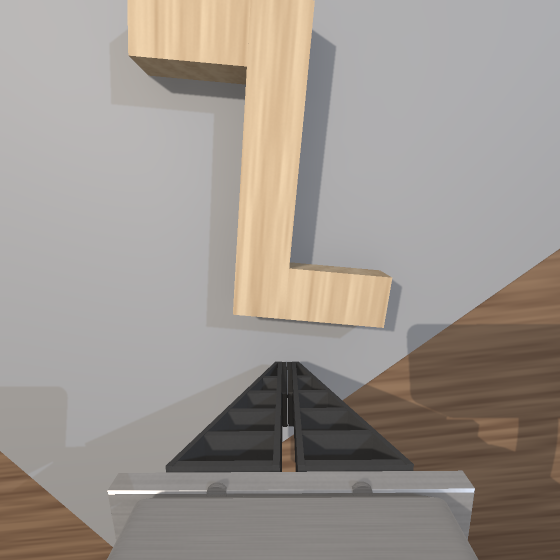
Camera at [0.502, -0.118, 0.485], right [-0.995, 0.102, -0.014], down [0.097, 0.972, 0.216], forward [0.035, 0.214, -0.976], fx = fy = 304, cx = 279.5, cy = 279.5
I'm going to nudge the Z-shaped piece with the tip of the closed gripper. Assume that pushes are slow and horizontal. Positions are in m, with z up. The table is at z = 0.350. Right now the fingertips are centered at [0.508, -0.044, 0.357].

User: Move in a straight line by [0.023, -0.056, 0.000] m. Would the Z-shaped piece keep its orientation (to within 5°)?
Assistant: No

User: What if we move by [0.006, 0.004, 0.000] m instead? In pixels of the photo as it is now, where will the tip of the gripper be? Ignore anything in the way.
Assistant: [274, 385]

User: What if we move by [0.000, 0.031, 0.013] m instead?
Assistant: [294, 454]
